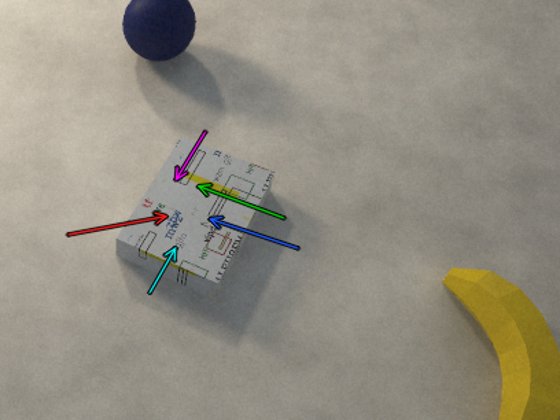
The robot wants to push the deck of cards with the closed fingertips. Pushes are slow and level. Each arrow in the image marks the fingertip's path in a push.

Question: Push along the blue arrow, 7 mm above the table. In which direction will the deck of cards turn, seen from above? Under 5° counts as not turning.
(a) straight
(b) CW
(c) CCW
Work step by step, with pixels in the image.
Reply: The push goes from (298, 248) to (210, 219).
In the image, it goes mostly left.
The center of mass is at (196, 213).
The push's line passes through the center of mass.
Pushing left, through the center of mass, slides it with almost no turn.
Answer: a
